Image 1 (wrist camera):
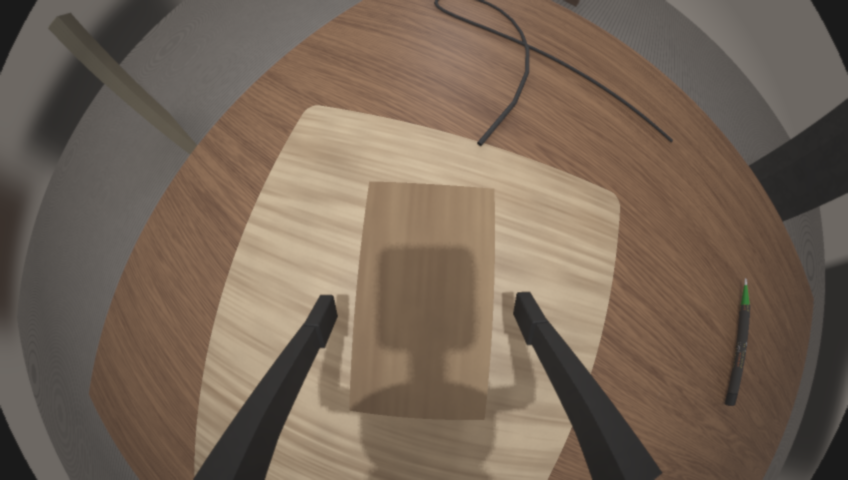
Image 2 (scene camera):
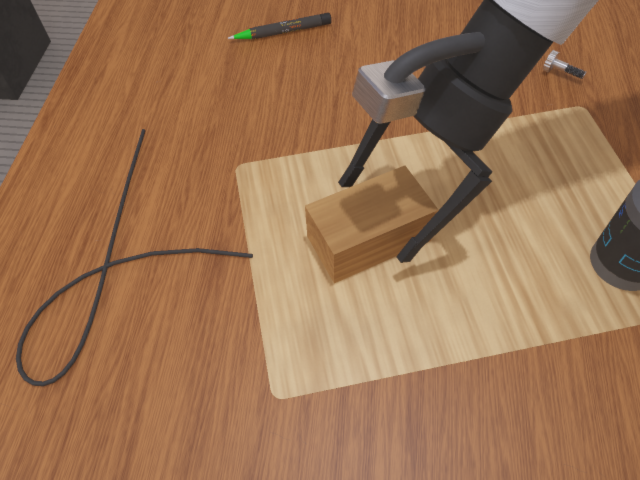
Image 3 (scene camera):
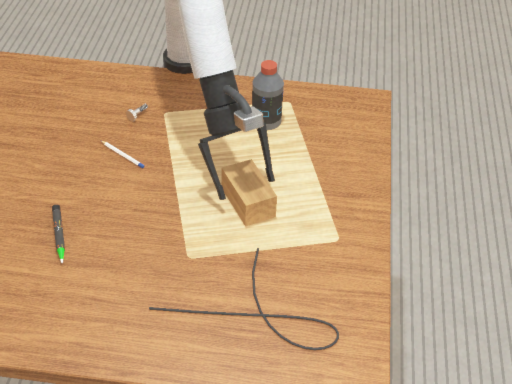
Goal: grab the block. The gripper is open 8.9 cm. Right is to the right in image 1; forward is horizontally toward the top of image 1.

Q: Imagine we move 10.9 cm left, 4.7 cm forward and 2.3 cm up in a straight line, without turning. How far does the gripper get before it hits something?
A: About 1.8 cm
